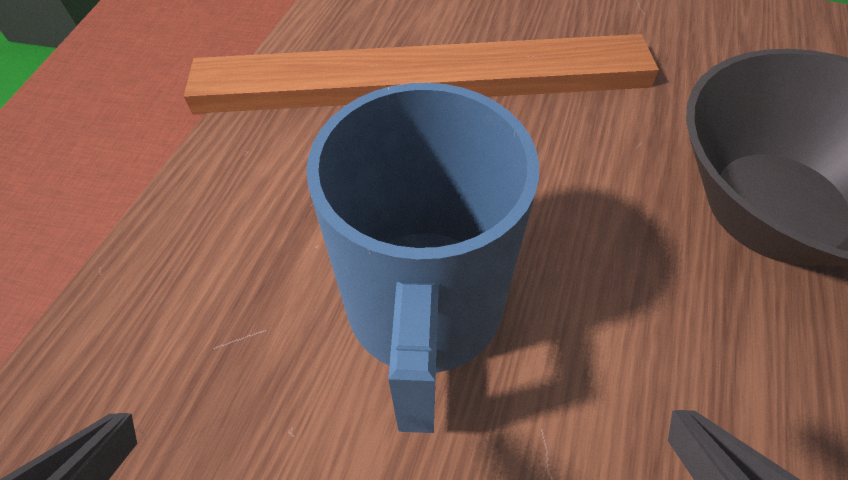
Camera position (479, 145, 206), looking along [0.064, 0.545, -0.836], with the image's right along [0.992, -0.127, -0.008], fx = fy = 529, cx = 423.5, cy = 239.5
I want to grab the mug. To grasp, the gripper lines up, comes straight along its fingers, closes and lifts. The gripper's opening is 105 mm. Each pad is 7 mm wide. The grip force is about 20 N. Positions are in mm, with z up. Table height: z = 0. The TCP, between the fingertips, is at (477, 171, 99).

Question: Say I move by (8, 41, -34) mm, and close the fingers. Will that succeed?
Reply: Yes.

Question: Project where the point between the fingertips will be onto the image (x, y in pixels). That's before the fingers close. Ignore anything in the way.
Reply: (418, 310)

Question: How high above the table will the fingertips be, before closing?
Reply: 65 mm
